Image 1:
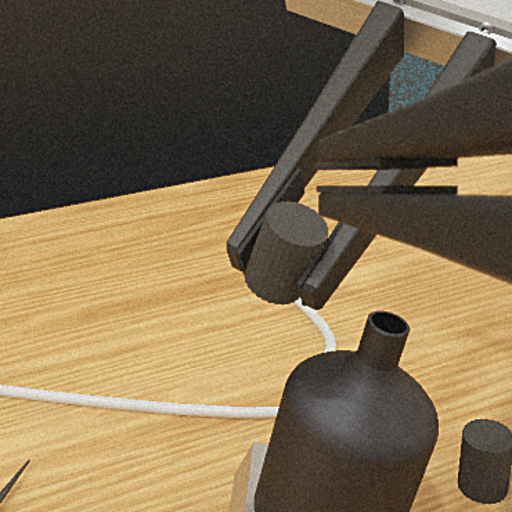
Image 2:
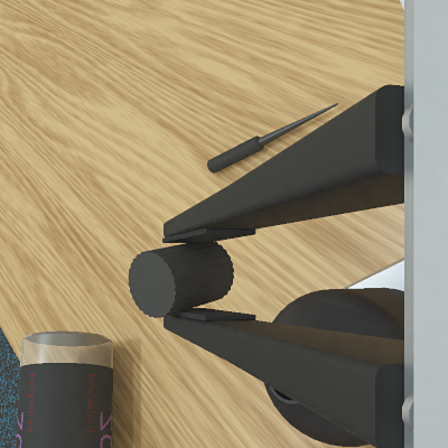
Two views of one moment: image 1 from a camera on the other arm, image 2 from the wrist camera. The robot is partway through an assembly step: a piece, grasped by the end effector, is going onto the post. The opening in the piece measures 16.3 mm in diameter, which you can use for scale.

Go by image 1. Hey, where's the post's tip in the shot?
(389,323)
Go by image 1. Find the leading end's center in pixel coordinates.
(273,281)
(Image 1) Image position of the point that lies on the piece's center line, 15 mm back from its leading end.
(287,248)
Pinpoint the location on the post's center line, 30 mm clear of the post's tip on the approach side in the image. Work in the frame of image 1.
(414,245)
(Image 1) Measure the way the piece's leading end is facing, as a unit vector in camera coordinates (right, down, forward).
[-0.26, 0.75, 0.61]
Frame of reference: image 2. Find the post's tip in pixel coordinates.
(289,380)
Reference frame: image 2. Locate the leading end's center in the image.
(209,270)
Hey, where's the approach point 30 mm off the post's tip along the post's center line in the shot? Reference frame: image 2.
(239,395)
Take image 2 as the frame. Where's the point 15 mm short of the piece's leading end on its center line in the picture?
(176,278)
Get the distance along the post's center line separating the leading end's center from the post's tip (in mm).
8.6 mm
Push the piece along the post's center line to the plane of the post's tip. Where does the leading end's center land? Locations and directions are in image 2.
(223,270)
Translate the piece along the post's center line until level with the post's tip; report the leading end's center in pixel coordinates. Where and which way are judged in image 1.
(268,303)
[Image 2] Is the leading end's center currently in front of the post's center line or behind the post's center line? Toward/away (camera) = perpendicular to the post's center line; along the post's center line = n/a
Behind
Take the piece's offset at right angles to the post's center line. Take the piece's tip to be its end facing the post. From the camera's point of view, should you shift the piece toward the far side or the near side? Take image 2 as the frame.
The near side
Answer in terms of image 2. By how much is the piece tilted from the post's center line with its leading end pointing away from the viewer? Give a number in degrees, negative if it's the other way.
-10
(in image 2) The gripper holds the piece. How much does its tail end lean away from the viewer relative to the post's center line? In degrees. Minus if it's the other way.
10
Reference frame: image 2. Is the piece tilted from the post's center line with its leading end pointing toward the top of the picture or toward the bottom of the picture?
Up
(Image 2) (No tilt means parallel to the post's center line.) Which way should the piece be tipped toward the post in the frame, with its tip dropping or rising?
dropping
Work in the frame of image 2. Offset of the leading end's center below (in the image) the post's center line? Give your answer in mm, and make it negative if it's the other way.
-37.0
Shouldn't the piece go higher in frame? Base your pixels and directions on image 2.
No
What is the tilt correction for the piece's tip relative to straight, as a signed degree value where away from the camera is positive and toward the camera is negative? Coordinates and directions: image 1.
-11°
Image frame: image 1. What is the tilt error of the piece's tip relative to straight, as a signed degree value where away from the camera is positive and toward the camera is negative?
+11°
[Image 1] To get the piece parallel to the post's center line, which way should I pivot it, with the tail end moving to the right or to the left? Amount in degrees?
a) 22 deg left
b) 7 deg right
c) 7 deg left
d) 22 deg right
c
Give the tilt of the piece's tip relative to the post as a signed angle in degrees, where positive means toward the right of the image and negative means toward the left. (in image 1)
-7°
